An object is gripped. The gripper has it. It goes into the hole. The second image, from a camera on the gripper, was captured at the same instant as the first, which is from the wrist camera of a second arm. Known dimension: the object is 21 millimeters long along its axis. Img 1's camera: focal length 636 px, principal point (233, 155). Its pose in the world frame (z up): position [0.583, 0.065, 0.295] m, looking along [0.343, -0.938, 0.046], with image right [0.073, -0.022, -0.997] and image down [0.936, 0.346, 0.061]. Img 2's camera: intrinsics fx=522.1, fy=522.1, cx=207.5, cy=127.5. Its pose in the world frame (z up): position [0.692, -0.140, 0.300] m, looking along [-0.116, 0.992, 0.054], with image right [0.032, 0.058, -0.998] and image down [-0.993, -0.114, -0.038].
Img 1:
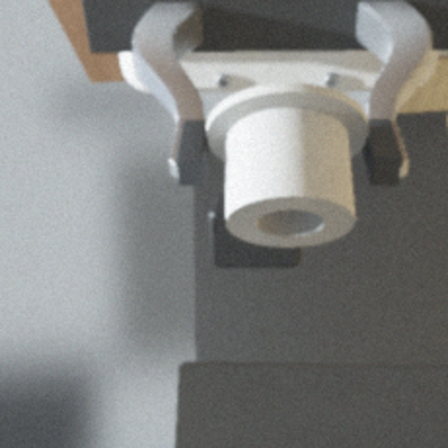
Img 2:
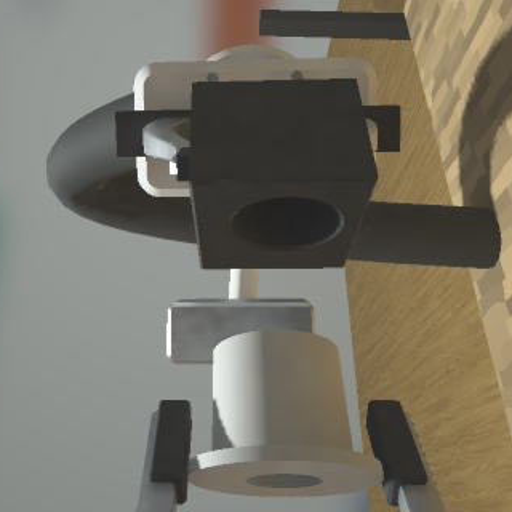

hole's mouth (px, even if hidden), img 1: (317, 379)
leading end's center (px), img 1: (289, 223)
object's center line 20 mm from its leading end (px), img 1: (286, 133)
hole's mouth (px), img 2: (285, 226)
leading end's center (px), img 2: (275, 354)
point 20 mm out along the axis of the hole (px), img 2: (293, 314)
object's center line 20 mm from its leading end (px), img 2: (283, 475)
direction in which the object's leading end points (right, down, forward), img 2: [0.02, -0.73, 0.68]
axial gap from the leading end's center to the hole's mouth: 28 mm
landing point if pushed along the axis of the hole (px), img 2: (267, 226)
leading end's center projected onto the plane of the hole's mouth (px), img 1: (293, 379)
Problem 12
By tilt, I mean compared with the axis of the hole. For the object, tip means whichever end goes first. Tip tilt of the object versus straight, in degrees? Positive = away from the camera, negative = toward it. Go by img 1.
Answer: -5°
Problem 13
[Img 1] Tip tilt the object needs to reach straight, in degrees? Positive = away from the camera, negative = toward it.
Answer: +5°
